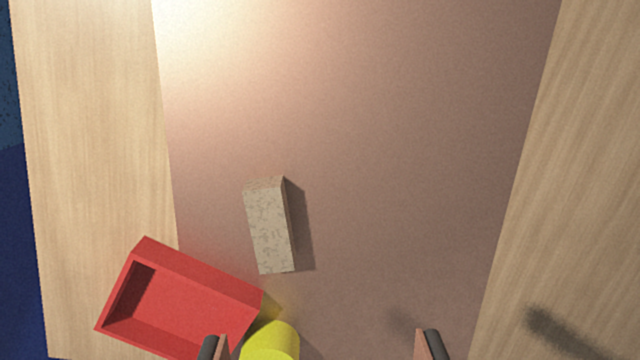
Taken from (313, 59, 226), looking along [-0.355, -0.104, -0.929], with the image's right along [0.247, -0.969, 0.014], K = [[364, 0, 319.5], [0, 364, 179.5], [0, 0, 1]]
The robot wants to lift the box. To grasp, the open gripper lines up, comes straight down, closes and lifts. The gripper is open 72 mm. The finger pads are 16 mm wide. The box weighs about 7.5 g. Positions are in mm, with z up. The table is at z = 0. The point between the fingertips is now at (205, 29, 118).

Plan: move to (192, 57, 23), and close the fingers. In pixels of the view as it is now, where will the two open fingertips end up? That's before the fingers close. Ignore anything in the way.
(215, 235) and (328, 233)

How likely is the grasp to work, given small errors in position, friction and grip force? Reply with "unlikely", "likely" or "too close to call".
unlikely

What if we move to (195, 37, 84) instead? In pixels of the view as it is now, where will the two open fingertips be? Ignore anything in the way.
(224, 305) and (372, 301)

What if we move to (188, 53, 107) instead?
(172, 347) and (340, 342)
